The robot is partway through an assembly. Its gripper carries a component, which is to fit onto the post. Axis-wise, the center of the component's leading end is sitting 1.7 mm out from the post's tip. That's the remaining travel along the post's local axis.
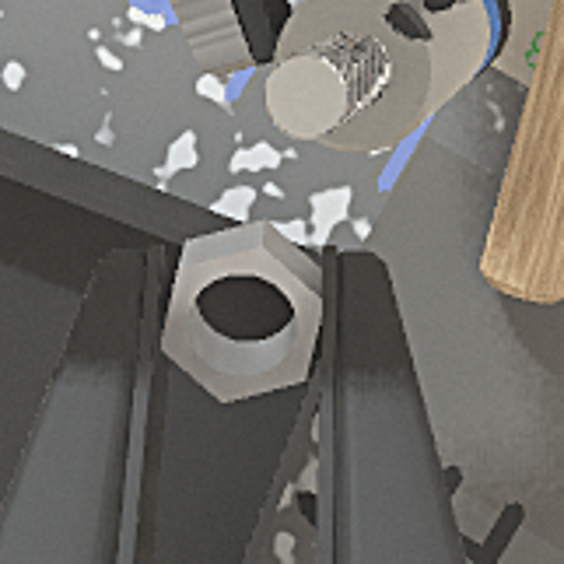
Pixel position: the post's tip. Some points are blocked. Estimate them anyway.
[305, 96]
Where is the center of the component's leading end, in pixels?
[247, 293]
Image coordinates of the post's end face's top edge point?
[305, 53]
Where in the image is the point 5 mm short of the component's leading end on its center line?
[242, 324]
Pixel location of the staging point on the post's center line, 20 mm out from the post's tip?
[221, 143]
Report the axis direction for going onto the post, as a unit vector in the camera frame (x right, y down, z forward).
[0.20, -0.05, 0.98]
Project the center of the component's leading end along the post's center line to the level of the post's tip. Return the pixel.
[253, 287]
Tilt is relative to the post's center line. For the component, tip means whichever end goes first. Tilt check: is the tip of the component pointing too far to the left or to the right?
left
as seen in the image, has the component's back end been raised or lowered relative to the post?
it's been lowered.
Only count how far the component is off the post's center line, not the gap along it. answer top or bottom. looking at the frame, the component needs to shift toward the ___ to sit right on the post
top
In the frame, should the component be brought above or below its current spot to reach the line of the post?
Above
